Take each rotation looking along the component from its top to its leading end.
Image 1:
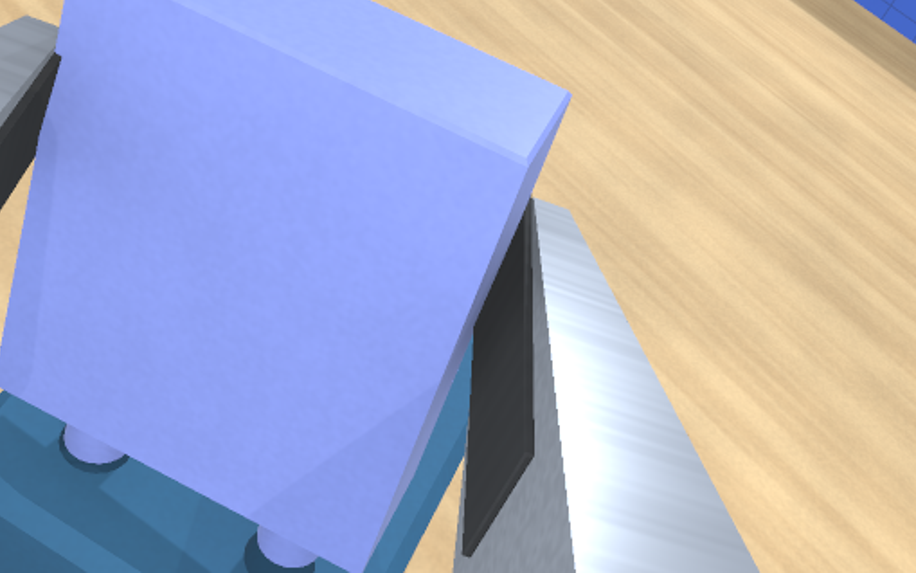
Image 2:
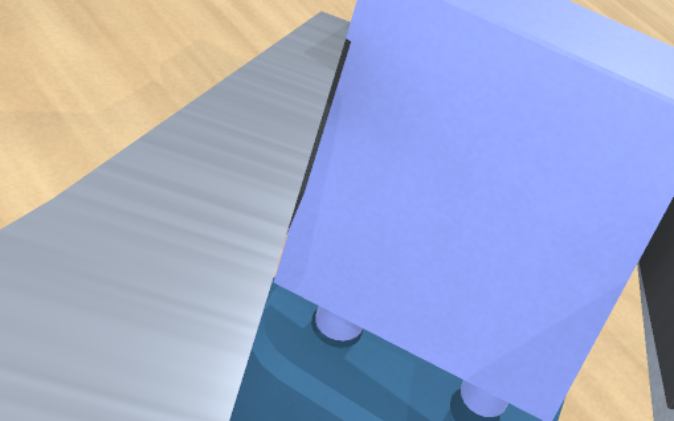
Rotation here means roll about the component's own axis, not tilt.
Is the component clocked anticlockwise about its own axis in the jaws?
no

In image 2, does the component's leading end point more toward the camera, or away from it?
away
